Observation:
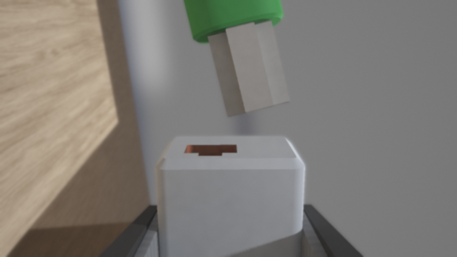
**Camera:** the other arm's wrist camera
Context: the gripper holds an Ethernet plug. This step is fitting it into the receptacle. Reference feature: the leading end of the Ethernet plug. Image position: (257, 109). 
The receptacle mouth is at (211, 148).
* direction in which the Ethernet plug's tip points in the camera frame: [0.24, 0.97, 0.07]
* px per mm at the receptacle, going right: 4.3
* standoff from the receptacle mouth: 11.3 mm
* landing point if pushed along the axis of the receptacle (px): (256, 166)
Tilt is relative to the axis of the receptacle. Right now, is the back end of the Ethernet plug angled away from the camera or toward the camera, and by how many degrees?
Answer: Away from the camera, 9 degrees
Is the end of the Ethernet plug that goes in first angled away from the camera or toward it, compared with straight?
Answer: toward
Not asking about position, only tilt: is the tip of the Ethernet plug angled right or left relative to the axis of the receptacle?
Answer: right
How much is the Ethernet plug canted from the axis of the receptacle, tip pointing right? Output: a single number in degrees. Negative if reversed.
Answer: 14
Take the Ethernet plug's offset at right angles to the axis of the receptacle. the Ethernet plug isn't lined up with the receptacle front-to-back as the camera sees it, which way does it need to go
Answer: back, away from the camera
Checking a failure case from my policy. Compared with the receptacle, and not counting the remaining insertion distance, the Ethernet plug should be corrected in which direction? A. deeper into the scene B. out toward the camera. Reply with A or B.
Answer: A
